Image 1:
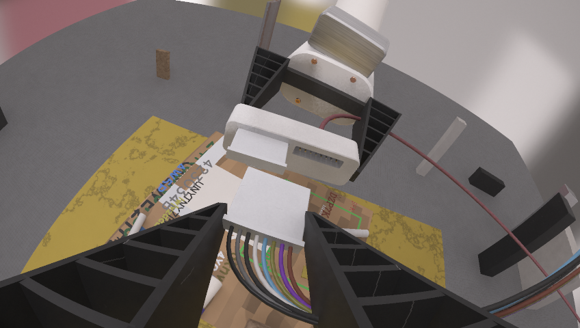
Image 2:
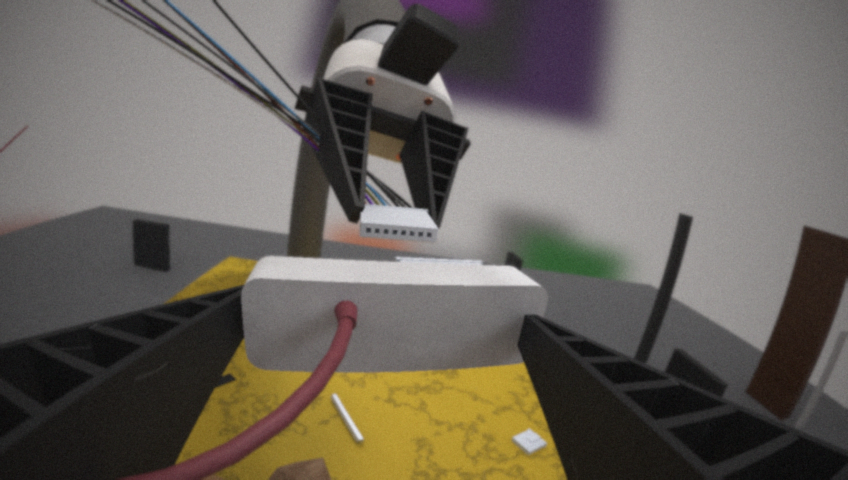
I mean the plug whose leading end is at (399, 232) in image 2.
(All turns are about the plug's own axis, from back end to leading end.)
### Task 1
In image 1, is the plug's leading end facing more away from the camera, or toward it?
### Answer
away

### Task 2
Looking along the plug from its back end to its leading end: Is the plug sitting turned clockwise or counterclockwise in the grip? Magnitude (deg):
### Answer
11.3 deg clockwise

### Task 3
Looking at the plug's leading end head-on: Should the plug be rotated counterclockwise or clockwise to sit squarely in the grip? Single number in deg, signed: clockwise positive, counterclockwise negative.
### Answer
+11.3

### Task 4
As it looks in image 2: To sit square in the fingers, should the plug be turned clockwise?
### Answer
yes

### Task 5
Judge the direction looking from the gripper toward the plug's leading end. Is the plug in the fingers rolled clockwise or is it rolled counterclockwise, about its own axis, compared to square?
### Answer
clockwise
